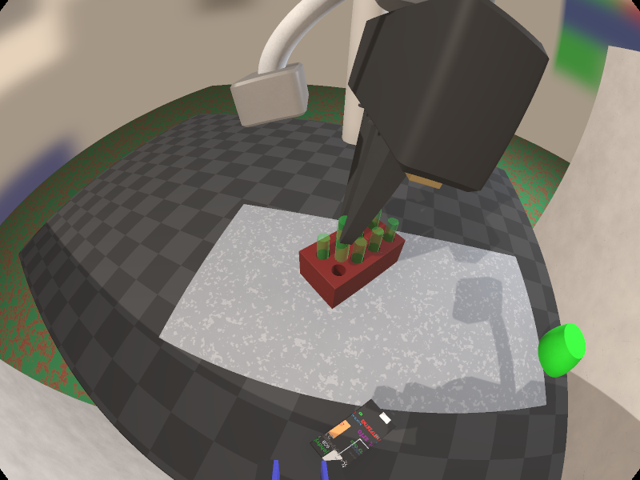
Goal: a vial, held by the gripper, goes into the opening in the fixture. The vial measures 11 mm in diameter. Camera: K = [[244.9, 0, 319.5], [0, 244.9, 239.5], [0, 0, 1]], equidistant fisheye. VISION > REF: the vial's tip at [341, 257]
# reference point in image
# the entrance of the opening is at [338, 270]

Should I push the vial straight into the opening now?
Yes. It's lined up and straight, so slide it straight in.
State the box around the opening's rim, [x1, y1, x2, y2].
[331, 264, 346, 276]
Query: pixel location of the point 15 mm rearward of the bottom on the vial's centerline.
[342, 245]
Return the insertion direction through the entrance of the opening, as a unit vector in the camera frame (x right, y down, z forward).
[-0.03, 0.70, 0.72]
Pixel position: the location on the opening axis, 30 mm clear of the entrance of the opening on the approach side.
[341, 247]
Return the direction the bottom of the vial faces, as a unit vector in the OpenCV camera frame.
[-0.03, 0.70, 0.72]
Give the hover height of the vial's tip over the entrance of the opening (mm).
18 mm
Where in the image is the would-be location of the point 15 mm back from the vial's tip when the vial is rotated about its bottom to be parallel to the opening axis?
[342, 245]
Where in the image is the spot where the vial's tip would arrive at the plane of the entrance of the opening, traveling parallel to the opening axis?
[339, 270]
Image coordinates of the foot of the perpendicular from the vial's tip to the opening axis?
[340, 257]
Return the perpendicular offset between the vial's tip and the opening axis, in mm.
1 mm
